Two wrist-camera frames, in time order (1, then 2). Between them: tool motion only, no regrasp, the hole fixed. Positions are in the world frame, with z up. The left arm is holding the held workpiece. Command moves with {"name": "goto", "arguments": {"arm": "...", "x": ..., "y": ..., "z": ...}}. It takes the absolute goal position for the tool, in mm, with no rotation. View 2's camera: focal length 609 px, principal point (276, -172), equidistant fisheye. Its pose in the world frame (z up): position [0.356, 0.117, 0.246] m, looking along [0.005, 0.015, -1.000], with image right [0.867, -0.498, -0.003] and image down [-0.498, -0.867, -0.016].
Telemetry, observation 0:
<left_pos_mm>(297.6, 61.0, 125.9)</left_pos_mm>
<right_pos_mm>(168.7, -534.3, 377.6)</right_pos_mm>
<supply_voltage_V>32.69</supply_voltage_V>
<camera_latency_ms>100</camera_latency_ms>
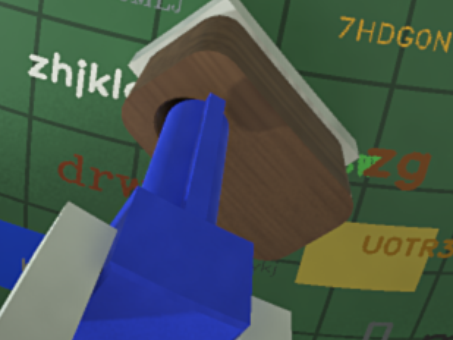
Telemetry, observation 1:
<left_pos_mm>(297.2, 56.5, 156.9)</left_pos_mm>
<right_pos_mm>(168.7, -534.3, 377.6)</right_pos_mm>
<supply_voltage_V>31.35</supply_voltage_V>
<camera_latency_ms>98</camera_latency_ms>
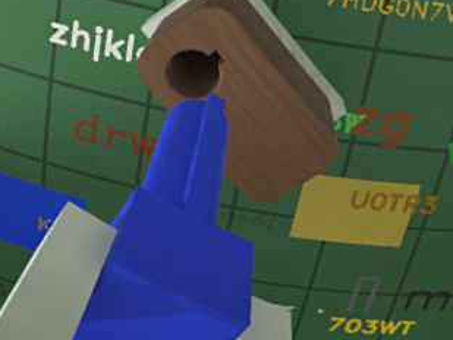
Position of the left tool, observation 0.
(297.6, 61.0, 125.9)
